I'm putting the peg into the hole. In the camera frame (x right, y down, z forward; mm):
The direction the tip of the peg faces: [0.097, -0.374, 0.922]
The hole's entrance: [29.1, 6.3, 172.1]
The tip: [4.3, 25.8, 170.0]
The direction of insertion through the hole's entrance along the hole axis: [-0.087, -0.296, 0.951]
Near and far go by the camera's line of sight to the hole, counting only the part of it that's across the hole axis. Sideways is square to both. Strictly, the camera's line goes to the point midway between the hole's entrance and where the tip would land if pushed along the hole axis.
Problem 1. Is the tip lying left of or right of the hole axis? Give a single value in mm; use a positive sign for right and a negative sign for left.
-30.6
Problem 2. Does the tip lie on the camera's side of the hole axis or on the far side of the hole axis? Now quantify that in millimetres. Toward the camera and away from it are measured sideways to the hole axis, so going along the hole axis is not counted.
far side, 5.7 mm
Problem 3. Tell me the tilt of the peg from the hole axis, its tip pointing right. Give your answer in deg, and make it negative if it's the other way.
12
